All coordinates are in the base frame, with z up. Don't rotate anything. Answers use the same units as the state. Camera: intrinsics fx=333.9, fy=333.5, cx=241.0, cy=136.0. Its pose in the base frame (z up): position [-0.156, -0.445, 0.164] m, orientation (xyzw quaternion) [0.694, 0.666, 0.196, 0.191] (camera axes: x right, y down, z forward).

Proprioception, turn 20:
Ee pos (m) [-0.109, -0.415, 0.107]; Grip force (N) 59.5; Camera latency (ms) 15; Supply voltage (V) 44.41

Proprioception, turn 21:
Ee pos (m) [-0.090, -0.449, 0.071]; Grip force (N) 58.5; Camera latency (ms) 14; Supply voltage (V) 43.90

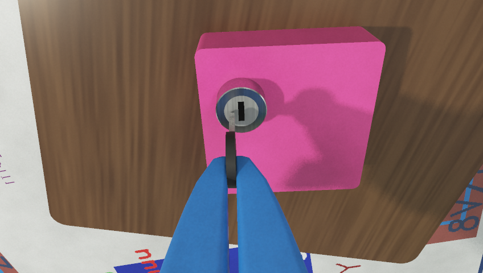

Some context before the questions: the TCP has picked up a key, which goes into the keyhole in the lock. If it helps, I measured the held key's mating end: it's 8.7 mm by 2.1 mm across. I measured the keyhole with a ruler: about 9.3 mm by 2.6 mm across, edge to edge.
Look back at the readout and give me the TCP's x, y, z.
[-0.090, -0.449, 0.071]
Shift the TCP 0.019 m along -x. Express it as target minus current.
[-0.019, 0.000, 0.000]
